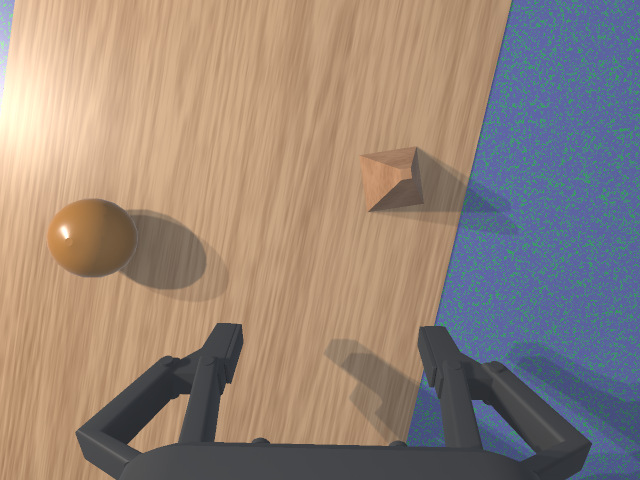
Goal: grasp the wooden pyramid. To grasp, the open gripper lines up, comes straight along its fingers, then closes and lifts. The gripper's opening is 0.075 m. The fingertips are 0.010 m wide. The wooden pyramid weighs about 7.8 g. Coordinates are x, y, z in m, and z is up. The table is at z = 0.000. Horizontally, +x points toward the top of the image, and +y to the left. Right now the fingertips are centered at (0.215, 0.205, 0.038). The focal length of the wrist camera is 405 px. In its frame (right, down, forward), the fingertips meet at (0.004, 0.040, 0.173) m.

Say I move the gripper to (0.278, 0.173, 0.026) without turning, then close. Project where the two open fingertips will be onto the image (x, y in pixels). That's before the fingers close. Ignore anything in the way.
(317, 188) and (487, 189)

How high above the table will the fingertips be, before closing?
0.026 m

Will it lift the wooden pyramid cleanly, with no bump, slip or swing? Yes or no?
Yes

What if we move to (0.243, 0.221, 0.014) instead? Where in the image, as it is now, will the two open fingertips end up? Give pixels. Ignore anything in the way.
(220, 261) and (374, 263)

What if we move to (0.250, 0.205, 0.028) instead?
(245, 249) and (414, 250)

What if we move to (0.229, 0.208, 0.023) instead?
(243, 293) and (405, 295)

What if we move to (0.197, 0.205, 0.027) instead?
(248, 363) and (411, 366)

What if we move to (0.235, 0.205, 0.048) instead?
(236, 292) and (424, 295)

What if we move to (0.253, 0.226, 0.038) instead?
(192, 246) and (370, 248)
